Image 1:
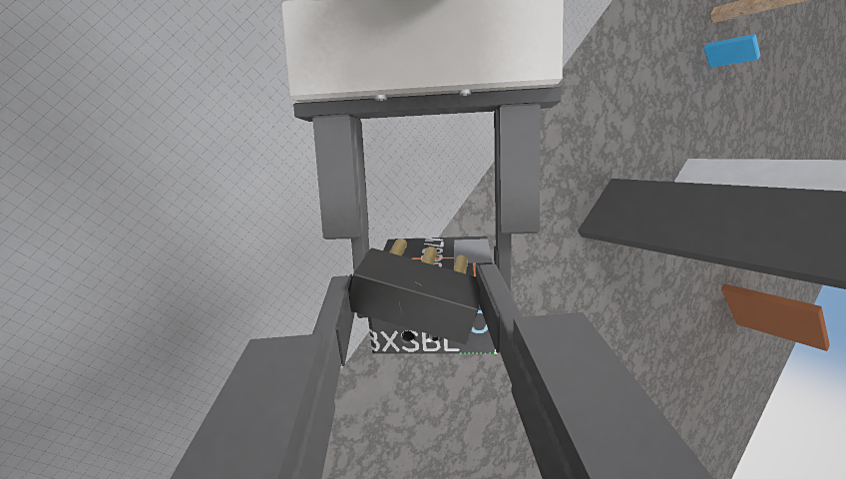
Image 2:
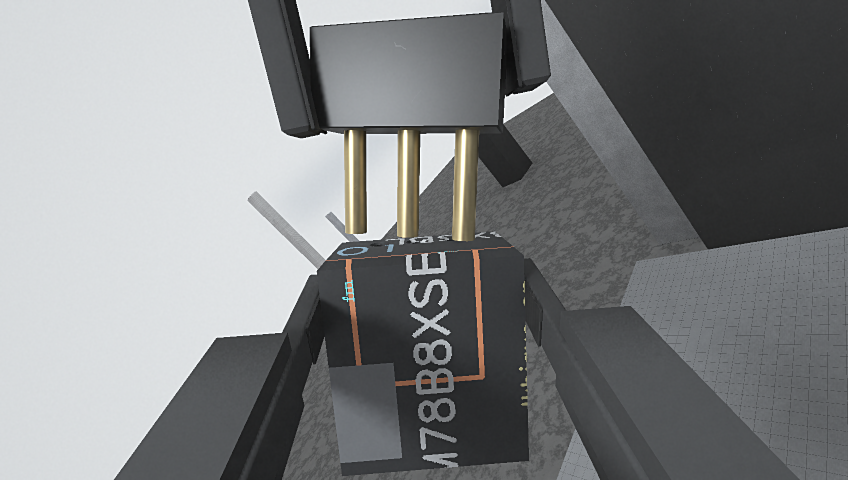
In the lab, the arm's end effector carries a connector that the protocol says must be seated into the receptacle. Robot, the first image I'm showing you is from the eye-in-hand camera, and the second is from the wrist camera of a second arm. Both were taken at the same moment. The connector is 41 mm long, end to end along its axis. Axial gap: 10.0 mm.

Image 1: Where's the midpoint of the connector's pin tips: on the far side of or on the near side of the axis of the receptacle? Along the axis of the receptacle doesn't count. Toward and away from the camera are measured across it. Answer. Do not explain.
near side
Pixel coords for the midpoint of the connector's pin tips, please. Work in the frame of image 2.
[407, 235]
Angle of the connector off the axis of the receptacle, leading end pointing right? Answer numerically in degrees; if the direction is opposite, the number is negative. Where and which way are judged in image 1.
5
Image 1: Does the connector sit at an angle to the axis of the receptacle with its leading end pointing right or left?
right
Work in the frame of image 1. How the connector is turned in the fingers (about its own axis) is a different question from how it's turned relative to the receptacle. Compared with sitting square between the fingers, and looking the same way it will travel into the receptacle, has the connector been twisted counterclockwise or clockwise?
clockwise
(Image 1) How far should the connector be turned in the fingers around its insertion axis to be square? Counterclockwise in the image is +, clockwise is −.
16°
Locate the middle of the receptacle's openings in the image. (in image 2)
[416, 241]
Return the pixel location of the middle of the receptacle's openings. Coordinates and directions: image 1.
[434, 336]
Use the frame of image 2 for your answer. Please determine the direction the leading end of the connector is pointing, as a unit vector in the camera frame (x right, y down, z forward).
[-0.02, 0.99, 0.17]
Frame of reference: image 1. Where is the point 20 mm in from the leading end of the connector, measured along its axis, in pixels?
[422, 276]
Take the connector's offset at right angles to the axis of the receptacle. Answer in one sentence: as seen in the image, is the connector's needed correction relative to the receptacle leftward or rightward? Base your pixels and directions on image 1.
Its needed correction is rightward.
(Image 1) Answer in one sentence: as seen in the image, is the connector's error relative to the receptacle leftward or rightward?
Its error is leftward.
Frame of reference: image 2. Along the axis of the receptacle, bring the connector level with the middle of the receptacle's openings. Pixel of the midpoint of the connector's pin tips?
[411, 280]
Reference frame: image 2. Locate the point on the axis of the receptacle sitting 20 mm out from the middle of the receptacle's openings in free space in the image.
[412, 180]
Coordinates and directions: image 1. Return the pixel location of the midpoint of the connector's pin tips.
[431, 252]
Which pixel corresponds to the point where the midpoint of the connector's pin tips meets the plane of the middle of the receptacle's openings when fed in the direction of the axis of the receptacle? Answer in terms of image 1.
[432, 242]
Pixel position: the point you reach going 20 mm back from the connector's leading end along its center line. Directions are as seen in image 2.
[409, 139]
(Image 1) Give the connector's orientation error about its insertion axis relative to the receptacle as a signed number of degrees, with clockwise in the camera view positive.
16°
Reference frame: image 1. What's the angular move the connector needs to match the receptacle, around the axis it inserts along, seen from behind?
16 degrees counterclockwise
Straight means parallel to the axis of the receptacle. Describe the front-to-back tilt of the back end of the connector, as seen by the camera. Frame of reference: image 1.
Leaning away from the camera
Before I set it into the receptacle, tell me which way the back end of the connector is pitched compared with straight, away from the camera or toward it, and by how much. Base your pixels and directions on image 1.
Away from the camera by 2°
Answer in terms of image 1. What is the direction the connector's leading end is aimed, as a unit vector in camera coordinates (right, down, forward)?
[0.17, -0.38, 0.91]
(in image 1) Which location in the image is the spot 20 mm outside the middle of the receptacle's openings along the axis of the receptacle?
[431, 366]
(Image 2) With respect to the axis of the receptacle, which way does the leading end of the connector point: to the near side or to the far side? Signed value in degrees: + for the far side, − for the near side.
-1
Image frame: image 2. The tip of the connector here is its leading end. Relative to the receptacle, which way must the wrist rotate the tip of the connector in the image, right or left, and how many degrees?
Right, 5 degrees
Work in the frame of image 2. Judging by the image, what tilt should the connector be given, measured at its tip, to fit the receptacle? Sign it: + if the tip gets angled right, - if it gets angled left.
5°
